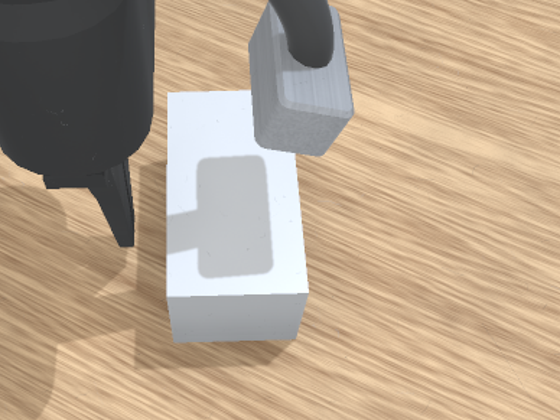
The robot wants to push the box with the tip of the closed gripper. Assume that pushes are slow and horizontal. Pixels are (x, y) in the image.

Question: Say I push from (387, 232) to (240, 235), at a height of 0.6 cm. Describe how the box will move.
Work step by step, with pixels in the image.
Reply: In the image, it goes mostly left.
The center of mass is at (231, 215). Projected to the push's height, it's at (230, 236).
The push's line passes through the center of mass.
Pushing left, through the center of mass, slides it with almost no turn.
Answer: It slides along with almost no turn.
